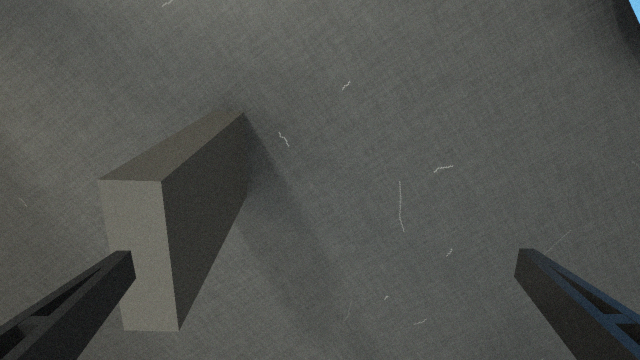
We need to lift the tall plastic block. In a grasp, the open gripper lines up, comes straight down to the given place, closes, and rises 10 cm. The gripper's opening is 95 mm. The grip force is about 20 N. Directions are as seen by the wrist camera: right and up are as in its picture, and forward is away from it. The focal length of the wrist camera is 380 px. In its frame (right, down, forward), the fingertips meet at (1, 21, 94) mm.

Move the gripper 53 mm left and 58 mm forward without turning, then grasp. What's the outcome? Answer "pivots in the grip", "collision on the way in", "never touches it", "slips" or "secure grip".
secure grip

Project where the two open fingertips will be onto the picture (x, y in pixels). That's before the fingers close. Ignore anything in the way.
(71, 231) and (307, 230)

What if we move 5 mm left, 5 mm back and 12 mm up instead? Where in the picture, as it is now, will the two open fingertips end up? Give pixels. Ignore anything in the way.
(101, 218) and (507, 216)

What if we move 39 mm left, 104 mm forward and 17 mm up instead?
(156, 187) and (337, 186)

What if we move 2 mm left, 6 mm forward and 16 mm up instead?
(134, 200) and (496, 198)

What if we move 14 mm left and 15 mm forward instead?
(110, 252) and (439, 251)

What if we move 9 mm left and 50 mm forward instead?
(175, 235) and (425, 233)

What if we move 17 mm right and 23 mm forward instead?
(223, 247) and (530, 246)
